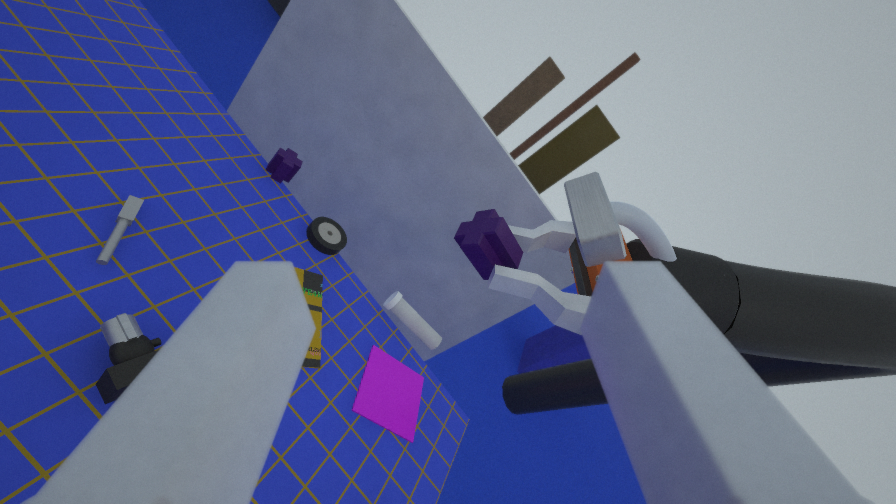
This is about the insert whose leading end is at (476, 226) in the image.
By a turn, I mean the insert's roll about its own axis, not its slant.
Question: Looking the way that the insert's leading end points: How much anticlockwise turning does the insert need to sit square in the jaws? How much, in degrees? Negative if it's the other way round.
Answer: -18.2
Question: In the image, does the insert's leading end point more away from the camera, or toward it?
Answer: toward
